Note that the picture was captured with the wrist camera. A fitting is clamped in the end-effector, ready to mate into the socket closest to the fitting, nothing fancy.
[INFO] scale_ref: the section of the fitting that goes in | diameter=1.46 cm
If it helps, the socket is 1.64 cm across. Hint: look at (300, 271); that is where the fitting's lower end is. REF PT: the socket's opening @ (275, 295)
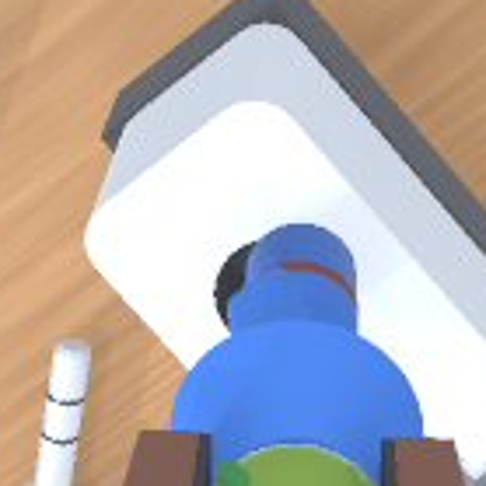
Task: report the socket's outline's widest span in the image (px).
123
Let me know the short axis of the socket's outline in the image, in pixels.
112
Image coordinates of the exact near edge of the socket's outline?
(279, 238)
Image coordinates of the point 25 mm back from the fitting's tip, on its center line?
(298, 363)
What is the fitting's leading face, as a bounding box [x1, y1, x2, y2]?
[248, 223, 353, 319]
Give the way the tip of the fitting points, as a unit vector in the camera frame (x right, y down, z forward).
[0.02, -0.27, 0.96]
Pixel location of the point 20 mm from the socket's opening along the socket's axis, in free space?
(269, 366)
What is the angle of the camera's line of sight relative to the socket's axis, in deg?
25.3
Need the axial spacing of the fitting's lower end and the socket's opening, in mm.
0.3
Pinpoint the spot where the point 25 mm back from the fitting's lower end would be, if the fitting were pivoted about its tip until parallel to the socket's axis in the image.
(295, 361)
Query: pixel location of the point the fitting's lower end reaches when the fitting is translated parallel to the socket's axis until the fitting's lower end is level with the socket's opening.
(300, 271)
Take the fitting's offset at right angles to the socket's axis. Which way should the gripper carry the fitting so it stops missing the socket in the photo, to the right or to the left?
It should carry it to the left.
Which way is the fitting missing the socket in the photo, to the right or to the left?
It's missing it to the right.
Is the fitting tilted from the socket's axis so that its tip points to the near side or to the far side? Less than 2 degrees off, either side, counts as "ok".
ok
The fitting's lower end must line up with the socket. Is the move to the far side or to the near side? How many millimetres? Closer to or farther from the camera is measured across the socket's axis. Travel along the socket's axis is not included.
3.7 mm to the far side
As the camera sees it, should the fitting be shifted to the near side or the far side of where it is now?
the far side
